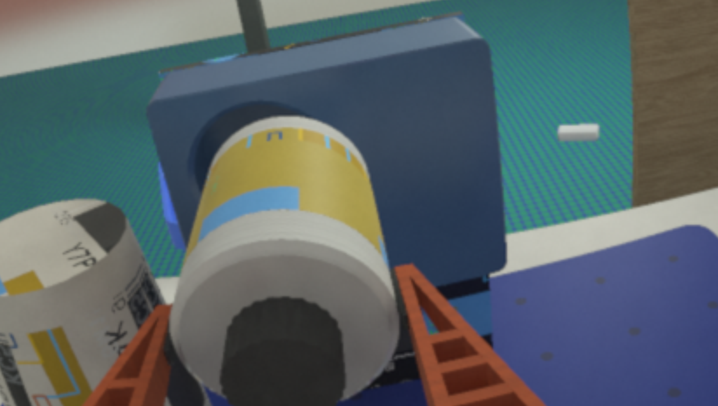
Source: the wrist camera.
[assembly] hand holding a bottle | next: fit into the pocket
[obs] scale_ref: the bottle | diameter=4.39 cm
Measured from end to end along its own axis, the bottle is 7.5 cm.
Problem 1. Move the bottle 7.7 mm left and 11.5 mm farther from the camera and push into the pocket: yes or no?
Yes. It's already straight, so go ahead.
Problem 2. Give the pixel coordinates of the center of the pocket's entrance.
[262, 172]
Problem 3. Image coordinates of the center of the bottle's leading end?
[288, 188]
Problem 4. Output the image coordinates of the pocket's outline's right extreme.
[332, 173]
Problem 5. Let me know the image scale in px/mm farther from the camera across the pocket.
2.8
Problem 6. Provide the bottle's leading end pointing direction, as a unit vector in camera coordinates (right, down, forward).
[0.02, -0.27, 0.96]
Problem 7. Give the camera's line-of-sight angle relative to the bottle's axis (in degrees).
27.5 deg
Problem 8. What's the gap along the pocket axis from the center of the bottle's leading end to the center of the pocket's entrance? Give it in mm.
34.9 mm
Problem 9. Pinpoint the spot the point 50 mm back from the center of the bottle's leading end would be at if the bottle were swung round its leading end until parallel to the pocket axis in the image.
[291, 296]
